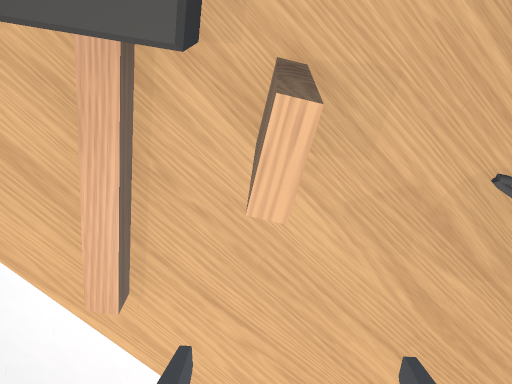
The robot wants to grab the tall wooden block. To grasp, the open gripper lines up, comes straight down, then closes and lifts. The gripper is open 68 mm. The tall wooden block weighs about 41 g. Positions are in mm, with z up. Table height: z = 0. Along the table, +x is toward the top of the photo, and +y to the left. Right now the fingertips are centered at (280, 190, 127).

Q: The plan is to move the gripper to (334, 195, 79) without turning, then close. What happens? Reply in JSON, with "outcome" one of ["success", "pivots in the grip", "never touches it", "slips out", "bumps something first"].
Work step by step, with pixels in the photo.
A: Open fingertips: (192, 151) and (373, 157)
Their height above the table: 79 mm
Way in: clear.
The fingers overlap it by 7 mm from their tips.
Width at the pads: 19 mm
Once gripped, the pads press on it head-on.
Weight: about 41 g
Center of mass: (281, 128), 1 mm horizontally from the middle of where it's gripped
The pads can hold that.
Answer: {"outcome": "success"}

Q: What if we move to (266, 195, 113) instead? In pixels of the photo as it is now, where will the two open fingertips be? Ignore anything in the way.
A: (187, 354) and (369, 363)
